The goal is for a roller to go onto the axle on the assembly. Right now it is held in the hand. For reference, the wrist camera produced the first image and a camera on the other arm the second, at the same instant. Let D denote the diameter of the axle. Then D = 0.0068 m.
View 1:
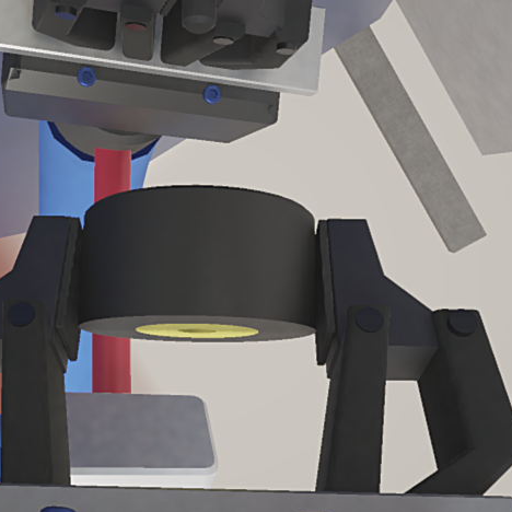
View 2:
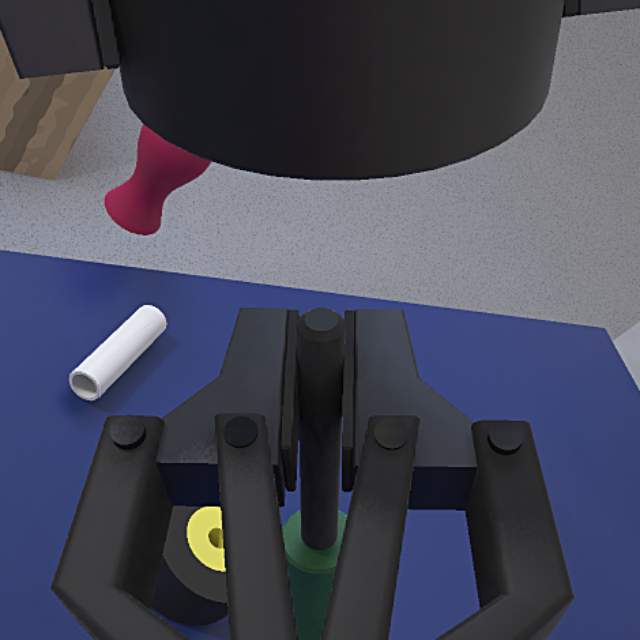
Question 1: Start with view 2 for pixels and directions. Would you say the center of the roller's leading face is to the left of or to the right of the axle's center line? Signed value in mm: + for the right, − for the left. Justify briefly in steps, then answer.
Leading end at (336,74), axle at (321,319)
Gap along the axis ≈ 37.9 mm
Pushed straight on, it lands at (330,327)
Its miss has a component of 9.7 px to the right
Scale that way ≈ 7.24 px/mm
Offset = 9.7 / 7.24 = 1.3 mm
So: 1.3

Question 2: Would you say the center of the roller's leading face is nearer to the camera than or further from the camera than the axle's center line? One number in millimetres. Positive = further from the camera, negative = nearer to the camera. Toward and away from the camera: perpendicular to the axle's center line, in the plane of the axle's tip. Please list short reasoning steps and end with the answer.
View 2: leading end at (336,74), axle at (321,319)
View 1: leading end at (199,219), axle at (198,28)
Let g be the gap along the axis, d the offset away from view 2's camera, and s the offset to the right in view 2
s ≈ 1.3 mm
In view 2 it looks 25.9 mm out along the axis: 0.71 g + 0.7 d - 0.01 s = 25.9
In view 1 it looks 34.9 mm out along the axis: 0.9 g - 0.42 d + 0.1 s = 34.9
Solving: g = 37.9 mm, d = -1.5 mm
So: -1.5

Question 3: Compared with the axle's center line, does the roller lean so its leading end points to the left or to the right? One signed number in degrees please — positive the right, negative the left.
1

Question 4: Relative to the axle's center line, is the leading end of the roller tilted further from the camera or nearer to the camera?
Nearer
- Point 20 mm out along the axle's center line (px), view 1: (196,126)
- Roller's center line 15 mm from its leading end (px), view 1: (197,295)
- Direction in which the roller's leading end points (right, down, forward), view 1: [0.02, -0.98, 0.18]
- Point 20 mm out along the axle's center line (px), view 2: (322,202)
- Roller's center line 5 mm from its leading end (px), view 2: (336,28)
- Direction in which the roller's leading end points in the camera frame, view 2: [0.00, 0.74, 0.67]
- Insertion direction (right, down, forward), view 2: [-0.02, 0.69, 0.72]
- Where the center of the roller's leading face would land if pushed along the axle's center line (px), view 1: (203,32)

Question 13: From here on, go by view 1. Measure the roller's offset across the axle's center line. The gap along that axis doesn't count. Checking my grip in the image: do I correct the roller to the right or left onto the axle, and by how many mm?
Left, 0.9 mm

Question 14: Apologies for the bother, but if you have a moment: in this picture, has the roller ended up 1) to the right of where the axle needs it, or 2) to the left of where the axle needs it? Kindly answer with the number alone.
1
